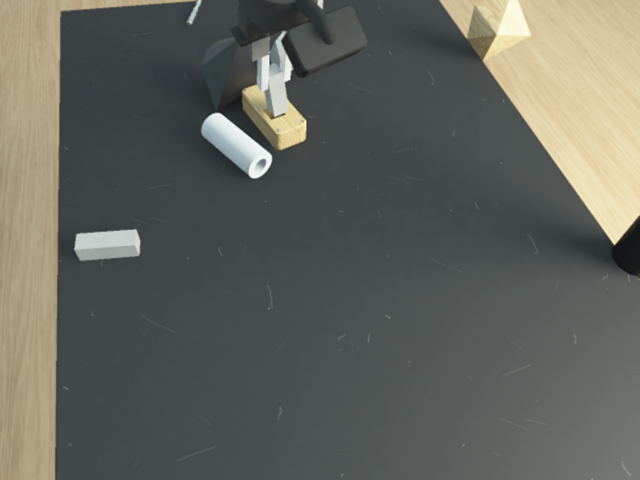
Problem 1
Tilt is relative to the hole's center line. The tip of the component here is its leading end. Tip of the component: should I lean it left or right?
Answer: Left.
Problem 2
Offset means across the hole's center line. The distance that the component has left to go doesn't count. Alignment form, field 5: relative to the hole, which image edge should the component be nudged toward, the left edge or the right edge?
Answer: Left edge
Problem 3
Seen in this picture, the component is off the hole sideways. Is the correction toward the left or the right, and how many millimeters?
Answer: Toward the left, 4.4 mm
